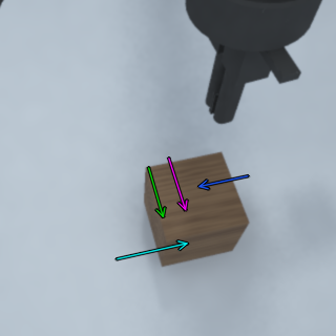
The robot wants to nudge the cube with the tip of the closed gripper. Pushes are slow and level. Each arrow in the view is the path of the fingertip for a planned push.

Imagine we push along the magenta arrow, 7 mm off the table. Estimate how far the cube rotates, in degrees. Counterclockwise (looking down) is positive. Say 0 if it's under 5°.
0
